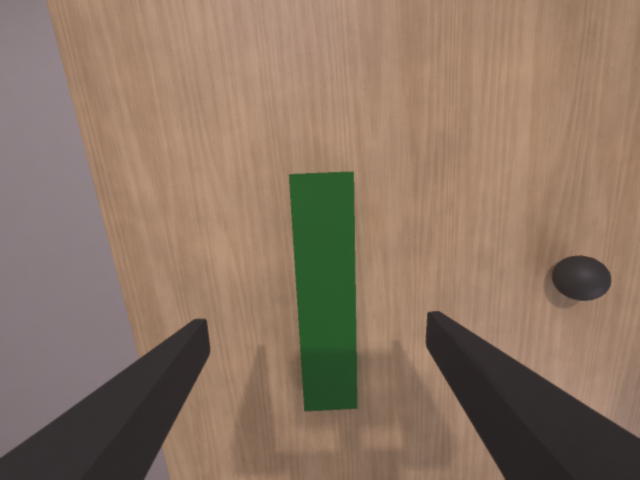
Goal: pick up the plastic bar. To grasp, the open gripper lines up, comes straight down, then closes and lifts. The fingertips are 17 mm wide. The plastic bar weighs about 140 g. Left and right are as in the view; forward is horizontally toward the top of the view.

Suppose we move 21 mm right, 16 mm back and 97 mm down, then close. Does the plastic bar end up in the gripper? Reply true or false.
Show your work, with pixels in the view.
Open fingertips: (282, 283) and (405, 279)
Their height above the table: 6 mm
Way in: clear.
The fingers overlap it by 15 mm from their tips.
Width at the pads: 42 mm
Once gripped, the pads press on it head-on.
Weight: about 140 g
Center of mass: (326, 297), 10 mm horizontally from the middle of where it's gripped
The pads can hold that.
Answer: true

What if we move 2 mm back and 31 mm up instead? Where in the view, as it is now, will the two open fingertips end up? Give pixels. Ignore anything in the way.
(176, 393) and (460, 383)

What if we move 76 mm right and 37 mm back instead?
(381, 405) and (580, 398)

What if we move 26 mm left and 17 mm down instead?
(165, 316) and (359, 310)

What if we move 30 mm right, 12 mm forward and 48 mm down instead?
(287, 270) and (449, 265)

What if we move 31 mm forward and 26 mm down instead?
(221, 249) and (412, 244)

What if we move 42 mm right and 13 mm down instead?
(307, 319) and (503, 313)

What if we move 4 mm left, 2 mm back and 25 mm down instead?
(217, 312) and (400, 306)

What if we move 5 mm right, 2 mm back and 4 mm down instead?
(223, 334) and (432, 327)
